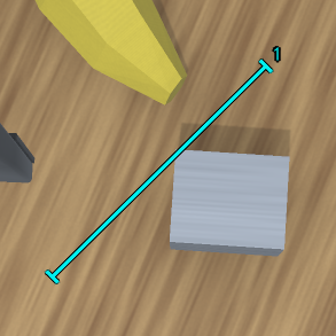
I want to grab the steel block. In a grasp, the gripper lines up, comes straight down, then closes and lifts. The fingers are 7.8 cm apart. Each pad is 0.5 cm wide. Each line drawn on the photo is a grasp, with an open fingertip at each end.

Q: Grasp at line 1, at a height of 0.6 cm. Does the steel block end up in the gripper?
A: No.
